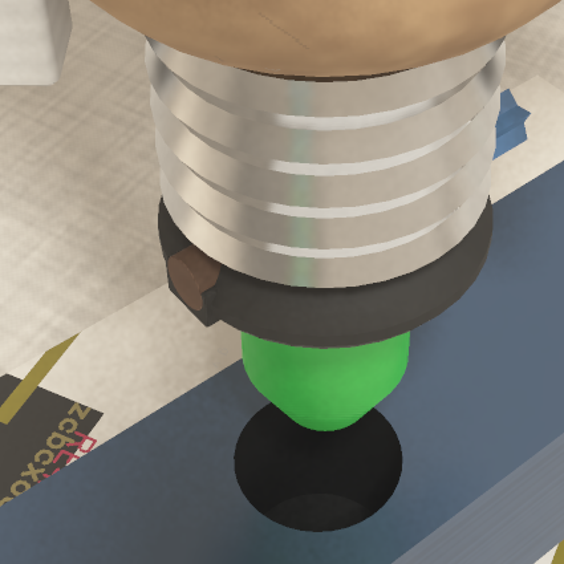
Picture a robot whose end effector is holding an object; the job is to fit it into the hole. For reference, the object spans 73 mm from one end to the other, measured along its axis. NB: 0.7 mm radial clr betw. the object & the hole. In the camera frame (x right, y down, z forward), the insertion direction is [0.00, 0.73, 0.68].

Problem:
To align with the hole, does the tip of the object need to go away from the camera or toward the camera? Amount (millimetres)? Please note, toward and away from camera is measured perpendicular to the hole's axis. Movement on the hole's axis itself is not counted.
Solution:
toward, 3 mm

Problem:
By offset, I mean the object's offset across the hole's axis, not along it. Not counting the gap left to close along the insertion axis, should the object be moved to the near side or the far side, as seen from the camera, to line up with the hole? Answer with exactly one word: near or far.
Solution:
near

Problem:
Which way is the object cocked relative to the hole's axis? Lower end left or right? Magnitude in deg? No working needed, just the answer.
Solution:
0.0°
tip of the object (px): [325, 393]
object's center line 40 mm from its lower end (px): [325, 99]
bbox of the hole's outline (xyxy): [233, 390, 402, 531]
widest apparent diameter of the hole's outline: 168 px
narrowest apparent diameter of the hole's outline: 141 px
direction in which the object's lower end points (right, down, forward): [0.00, 0.73, 0.68]
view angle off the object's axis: 37.5°
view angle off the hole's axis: 34.7°
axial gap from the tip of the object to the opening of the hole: 8 mm
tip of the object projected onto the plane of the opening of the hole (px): [325, 437]
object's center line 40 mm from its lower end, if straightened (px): [325, 99]
